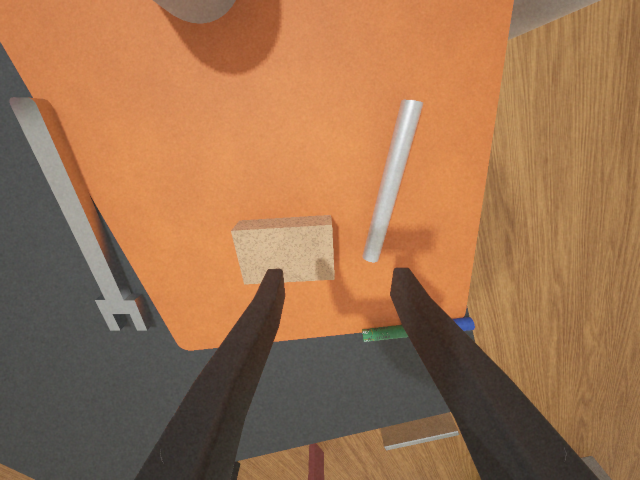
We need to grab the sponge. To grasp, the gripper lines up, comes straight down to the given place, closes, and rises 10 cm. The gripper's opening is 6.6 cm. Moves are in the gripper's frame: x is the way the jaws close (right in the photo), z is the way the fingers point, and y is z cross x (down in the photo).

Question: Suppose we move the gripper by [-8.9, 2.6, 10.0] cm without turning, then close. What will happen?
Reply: A finger hits the sponge on the way in.
